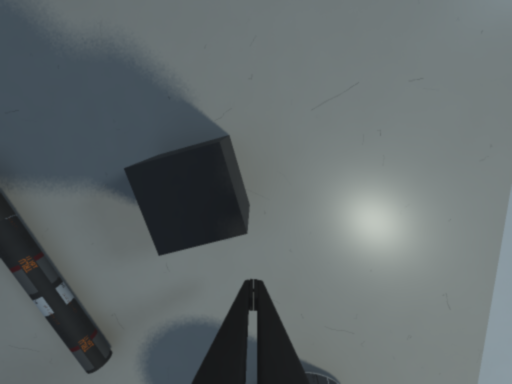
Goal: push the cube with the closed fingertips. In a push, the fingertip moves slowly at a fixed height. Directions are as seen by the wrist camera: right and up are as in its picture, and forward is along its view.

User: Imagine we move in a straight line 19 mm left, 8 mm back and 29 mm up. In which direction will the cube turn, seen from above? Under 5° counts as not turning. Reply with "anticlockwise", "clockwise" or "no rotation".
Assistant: no rotation
